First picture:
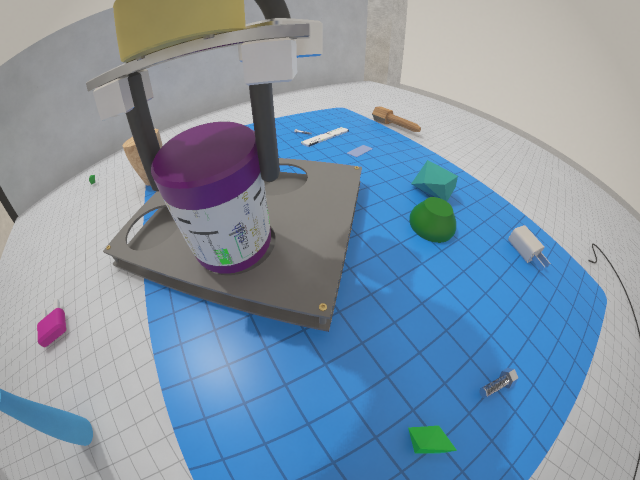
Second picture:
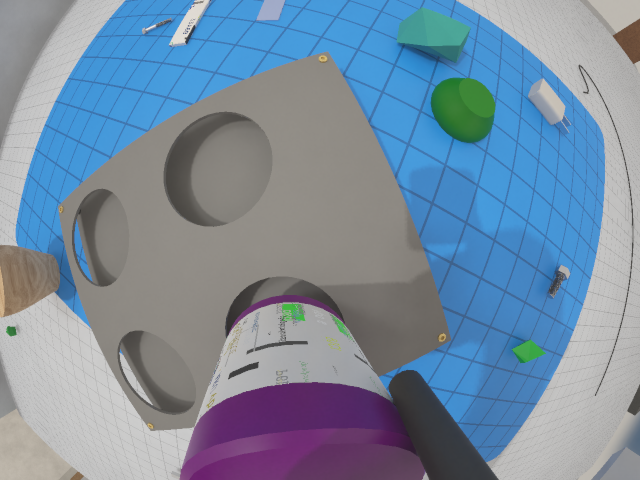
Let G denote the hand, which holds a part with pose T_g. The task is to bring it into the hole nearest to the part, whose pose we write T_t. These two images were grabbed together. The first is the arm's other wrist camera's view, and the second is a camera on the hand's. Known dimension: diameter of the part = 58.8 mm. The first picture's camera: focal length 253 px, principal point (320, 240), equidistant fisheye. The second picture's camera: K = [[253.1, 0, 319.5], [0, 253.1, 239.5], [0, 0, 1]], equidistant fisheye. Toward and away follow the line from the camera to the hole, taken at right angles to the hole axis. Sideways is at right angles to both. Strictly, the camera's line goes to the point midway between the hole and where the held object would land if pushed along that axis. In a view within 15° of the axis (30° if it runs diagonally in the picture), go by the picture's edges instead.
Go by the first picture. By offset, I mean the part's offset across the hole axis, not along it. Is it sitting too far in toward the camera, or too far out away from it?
Too far in toward the camera
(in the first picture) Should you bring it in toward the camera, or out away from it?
Out away from it
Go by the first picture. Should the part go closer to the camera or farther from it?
Farther
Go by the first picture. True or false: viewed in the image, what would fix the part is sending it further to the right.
True
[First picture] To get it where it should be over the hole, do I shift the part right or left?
right
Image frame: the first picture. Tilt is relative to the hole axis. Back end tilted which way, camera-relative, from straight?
Toward the camera.
